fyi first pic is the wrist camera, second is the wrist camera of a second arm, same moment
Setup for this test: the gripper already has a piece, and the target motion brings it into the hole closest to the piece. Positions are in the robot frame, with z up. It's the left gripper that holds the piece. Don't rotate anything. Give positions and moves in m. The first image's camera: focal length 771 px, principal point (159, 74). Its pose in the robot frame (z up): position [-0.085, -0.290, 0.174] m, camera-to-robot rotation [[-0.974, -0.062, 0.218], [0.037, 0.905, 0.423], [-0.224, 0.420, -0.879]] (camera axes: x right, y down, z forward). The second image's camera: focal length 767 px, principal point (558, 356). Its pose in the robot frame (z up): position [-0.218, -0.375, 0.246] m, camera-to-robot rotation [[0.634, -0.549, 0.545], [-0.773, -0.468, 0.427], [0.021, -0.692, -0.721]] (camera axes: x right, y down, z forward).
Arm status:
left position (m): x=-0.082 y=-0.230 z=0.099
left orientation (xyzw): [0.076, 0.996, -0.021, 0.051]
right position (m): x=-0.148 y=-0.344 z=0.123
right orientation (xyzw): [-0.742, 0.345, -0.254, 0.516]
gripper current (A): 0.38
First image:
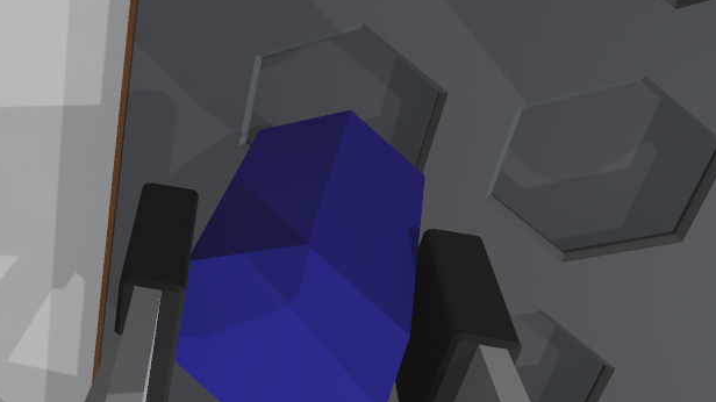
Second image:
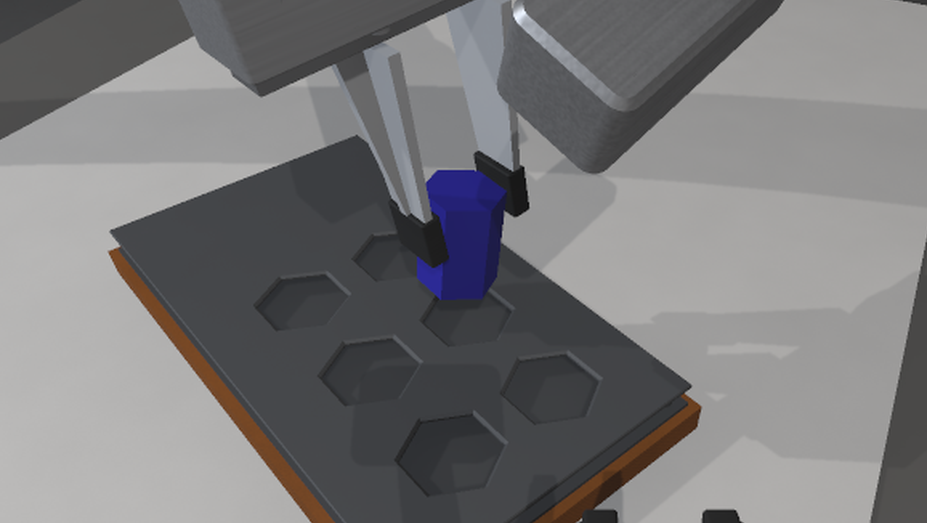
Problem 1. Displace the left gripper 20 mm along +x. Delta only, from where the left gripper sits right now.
x=0.020 y=0.000 z=0.000

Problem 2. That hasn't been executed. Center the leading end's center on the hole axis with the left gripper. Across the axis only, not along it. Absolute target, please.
x=-0.083 y=-0.234 z=0.099
